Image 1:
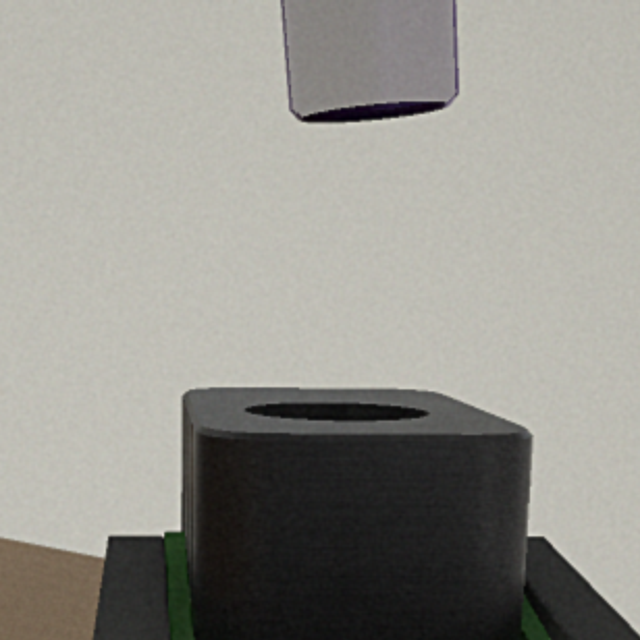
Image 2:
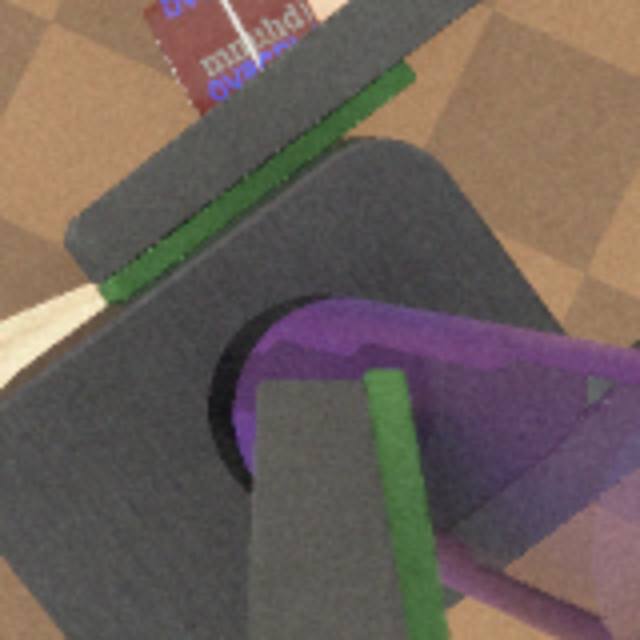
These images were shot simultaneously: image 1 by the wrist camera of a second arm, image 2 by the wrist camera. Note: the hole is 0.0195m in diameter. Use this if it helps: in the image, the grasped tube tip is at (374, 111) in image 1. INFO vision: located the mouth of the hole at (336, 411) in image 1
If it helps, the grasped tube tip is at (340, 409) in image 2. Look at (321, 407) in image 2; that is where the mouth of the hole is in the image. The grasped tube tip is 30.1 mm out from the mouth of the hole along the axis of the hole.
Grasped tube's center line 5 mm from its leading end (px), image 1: (371, 58)
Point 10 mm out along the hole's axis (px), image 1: (339, 315)
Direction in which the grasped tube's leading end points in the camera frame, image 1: [0.11, 0.91, 0.40]
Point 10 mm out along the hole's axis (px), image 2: (327, 420)
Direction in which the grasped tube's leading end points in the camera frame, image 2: [-0.34, -0.09, 0.94]
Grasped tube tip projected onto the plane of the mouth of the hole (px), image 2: (320, 371)
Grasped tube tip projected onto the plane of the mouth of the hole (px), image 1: (363, 413)
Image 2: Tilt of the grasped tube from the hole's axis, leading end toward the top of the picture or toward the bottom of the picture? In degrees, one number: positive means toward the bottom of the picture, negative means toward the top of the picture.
0.6
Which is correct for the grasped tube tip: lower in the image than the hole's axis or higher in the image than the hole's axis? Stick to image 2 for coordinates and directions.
Higher
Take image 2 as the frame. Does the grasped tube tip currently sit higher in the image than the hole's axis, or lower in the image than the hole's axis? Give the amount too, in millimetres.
Higher, 3.1 mm
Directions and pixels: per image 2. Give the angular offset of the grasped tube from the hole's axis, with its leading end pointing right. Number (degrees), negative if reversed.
-13.3
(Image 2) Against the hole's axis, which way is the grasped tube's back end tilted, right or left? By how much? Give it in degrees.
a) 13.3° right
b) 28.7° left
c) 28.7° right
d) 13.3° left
a
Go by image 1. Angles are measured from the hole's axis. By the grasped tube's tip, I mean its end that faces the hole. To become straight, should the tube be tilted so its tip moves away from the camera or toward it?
It should be tilted so its tip moves toward the camera.
